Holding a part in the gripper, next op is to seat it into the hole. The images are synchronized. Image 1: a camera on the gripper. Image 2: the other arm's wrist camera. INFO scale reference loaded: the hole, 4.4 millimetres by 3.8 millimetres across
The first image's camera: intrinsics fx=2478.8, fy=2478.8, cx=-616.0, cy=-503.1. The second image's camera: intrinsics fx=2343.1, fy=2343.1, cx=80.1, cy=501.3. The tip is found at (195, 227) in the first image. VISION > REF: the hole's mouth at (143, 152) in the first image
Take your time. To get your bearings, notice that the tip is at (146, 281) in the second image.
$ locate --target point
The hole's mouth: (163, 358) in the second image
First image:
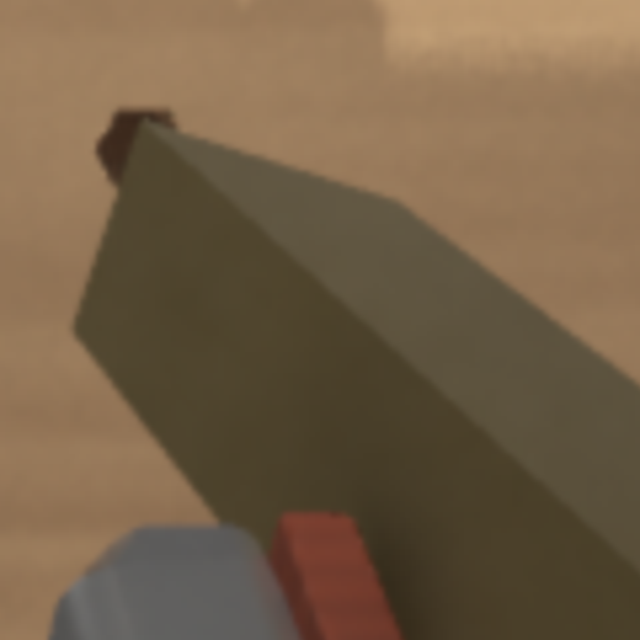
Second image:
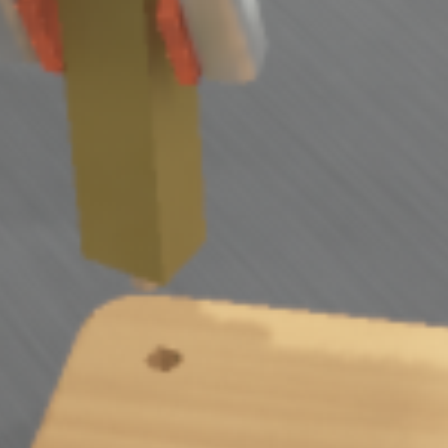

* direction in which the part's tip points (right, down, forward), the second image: [0.08, 0.70, 0.71]
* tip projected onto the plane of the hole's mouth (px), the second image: (153, 355)
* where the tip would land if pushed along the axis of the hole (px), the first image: (115, 145)
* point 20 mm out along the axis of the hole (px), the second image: (151, 220)
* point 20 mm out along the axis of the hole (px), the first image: (308, 316)
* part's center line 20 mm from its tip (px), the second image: (135, 133)
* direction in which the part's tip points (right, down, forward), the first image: [-0.01, -0.03, 1.00]
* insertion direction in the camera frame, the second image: [0.09, 0.70, 0.71]

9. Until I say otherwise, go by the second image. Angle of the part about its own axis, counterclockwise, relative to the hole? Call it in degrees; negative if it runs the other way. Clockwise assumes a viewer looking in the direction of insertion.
-17.7

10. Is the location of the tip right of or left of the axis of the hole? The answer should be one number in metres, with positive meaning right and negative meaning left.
-0.001
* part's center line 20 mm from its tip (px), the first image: (400, 428)

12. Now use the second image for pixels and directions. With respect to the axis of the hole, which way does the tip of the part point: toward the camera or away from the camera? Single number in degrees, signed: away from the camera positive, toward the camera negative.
-0.3

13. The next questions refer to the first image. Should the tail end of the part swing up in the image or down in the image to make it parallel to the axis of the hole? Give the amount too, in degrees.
down, 0.4°
